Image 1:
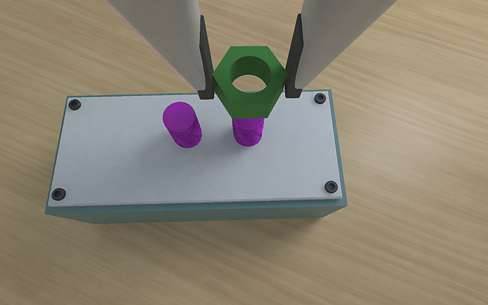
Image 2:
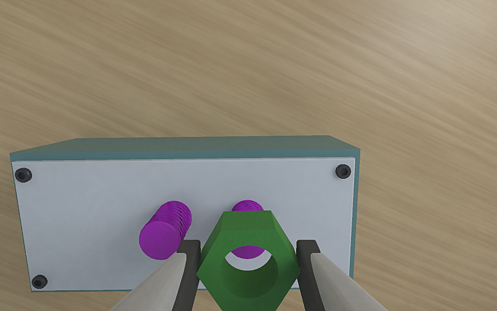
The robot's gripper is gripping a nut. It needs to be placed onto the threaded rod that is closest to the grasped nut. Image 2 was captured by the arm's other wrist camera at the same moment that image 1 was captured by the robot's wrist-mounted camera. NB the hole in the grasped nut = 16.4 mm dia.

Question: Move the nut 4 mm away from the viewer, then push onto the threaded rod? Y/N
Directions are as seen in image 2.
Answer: Yes. It's already straight, so go ahead.
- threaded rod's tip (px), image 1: [248, 113]
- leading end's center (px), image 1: [248, 91]
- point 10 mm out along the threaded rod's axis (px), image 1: [248, 103]
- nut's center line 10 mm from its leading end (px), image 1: [249, 79]
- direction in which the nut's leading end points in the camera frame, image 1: [-0.03, 0.30, 0.95]
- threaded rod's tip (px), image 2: [247, 240]
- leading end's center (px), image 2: [247, 247]
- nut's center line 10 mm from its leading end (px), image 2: [248, 265]
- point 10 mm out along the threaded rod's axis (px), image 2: [247, 254]
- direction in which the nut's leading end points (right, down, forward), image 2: [-0.03, -0.21, 0.98]
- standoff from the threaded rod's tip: 13 mm
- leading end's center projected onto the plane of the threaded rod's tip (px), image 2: [247, 230]
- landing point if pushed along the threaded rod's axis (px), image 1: [248, 106]
